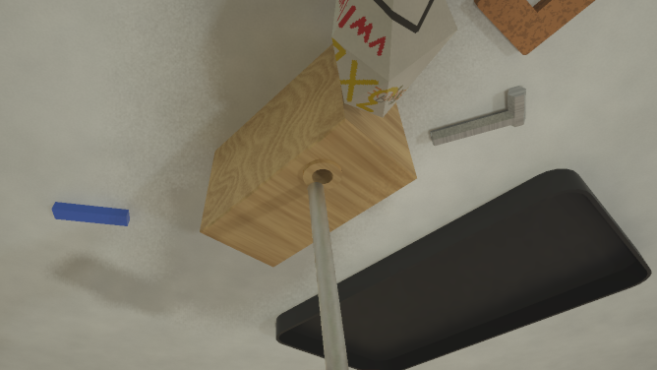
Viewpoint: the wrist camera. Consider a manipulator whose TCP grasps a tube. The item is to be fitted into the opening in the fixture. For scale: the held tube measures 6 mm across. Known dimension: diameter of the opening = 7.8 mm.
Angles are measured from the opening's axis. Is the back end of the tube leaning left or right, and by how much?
Right, 3°
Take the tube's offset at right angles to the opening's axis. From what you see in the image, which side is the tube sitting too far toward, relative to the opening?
The left
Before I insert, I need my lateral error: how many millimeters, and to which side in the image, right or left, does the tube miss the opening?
2.8 mm, left
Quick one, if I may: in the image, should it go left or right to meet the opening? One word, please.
right
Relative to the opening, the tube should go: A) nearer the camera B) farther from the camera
A
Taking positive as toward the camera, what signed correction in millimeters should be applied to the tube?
+5.3 mm
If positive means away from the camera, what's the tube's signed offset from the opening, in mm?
+5.3 mm
